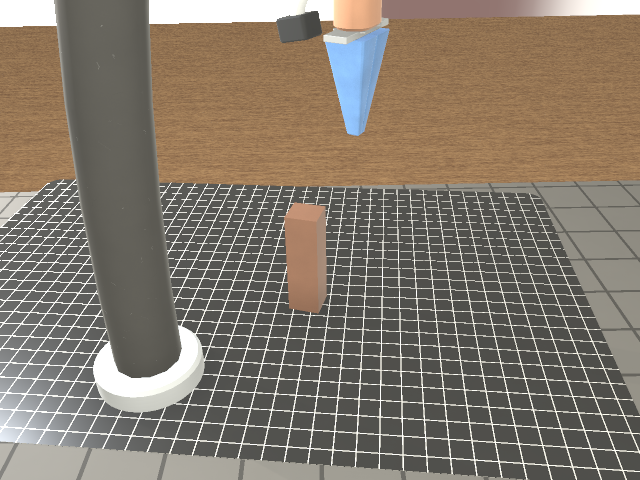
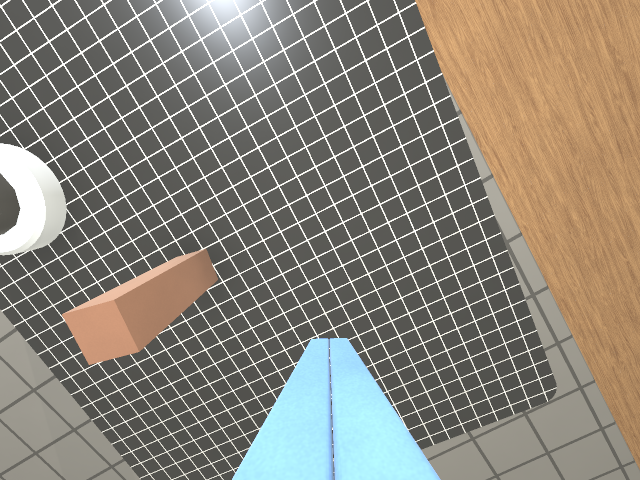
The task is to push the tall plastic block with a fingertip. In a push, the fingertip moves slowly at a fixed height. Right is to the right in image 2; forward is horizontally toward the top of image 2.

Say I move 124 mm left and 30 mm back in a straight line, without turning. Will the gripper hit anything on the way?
No
